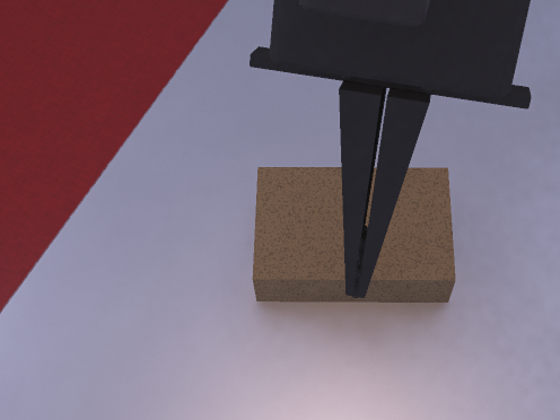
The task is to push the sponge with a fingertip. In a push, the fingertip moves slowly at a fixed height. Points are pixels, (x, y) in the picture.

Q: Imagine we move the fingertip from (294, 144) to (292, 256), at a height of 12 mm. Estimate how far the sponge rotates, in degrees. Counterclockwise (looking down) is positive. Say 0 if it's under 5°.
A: 37
